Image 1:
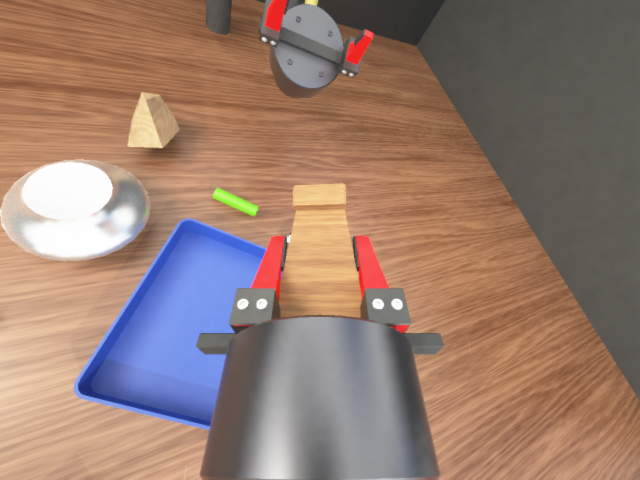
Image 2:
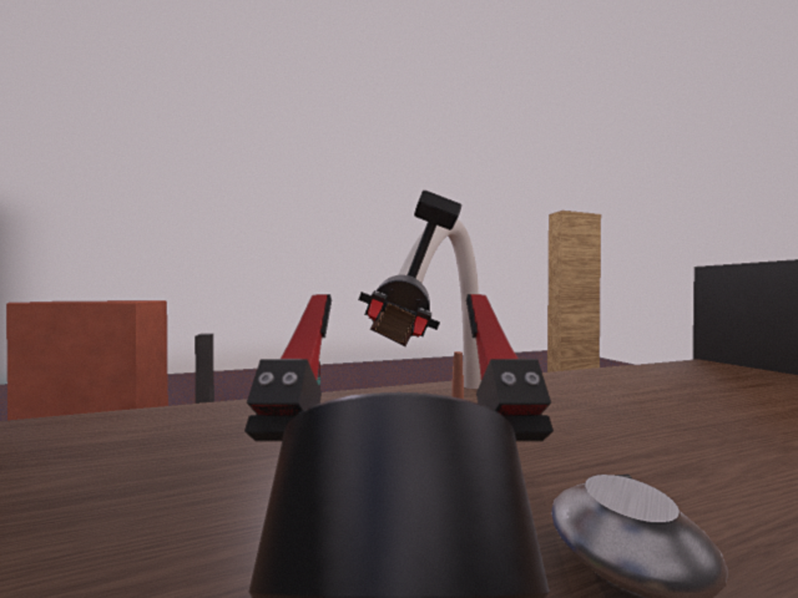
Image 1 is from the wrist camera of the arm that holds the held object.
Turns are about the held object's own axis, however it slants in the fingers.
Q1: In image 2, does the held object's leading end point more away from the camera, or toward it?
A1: toward
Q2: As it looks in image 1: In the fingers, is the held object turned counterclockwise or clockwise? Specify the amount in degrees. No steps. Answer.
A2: 5° counterclockwise
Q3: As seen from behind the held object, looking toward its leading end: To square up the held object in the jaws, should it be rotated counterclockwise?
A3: no
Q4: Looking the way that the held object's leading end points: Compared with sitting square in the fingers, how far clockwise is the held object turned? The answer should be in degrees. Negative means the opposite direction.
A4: -5
